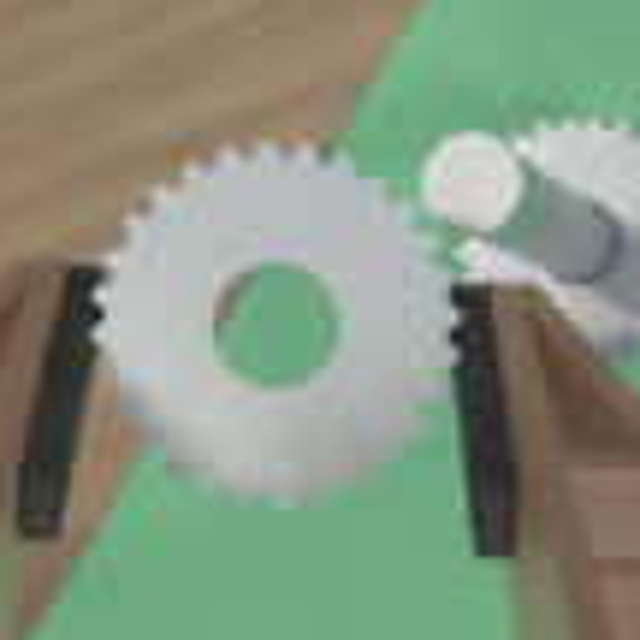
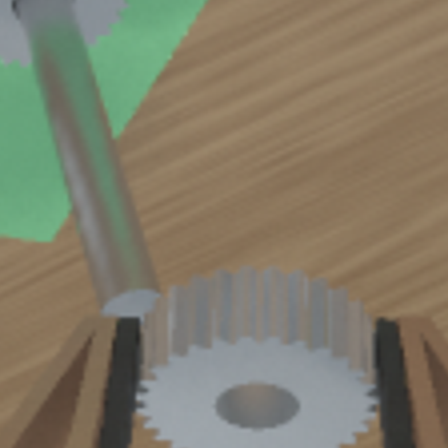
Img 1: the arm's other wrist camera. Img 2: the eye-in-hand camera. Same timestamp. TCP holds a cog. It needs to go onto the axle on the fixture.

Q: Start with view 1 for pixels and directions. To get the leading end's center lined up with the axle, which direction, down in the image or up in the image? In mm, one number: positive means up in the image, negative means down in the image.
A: +10.2

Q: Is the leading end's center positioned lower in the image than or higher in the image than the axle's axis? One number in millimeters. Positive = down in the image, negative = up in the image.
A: +10.2

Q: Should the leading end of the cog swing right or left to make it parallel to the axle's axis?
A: right
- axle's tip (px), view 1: [471, 182]
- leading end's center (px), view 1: [275, 328]
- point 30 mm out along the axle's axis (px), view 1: [362, 123]
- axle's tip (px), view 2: [133, 310]
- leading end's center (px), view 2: [257, 337]
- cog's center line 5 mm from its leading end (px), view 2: [257, 382]
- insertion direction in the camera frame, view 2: [-0.25, -0.79, 0.56]
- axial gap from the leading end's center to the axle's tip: 13.7 mm
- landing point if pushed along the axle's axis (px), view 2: [218, 225]
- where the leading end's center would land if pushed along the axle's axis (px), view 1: [331, 339]

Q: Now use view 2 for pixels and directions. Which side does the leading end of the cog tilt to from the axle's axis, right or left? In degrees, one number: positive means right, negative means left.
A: +16
